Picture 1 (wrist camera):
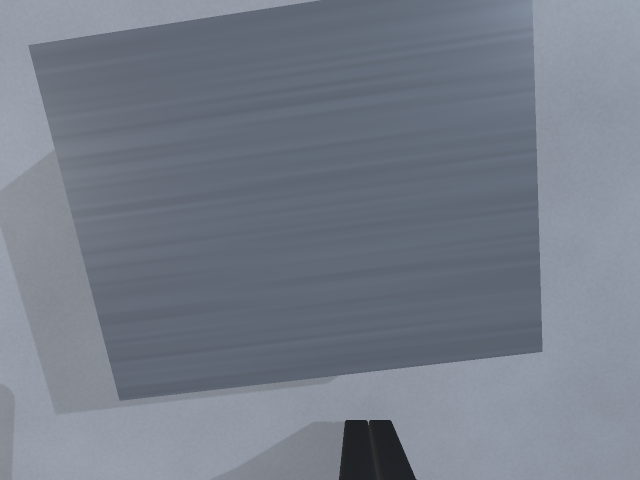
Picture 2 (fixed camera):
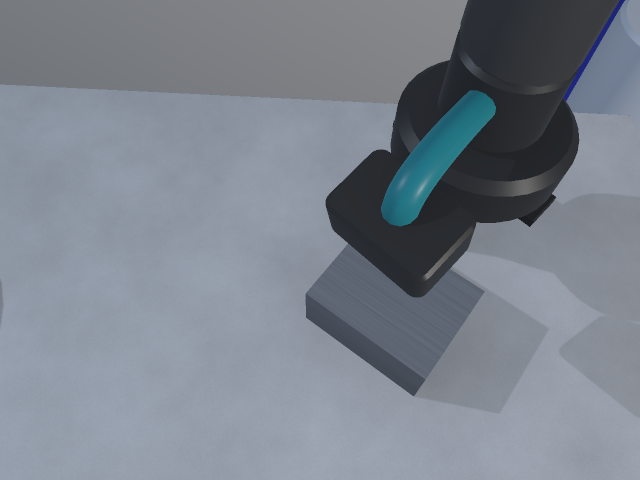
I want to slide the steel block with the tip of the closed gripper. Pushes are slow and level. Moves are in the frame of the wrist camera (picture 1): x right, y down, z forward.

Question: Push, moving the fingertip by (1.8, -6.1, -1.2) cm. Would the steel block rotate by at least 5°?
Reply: Yes
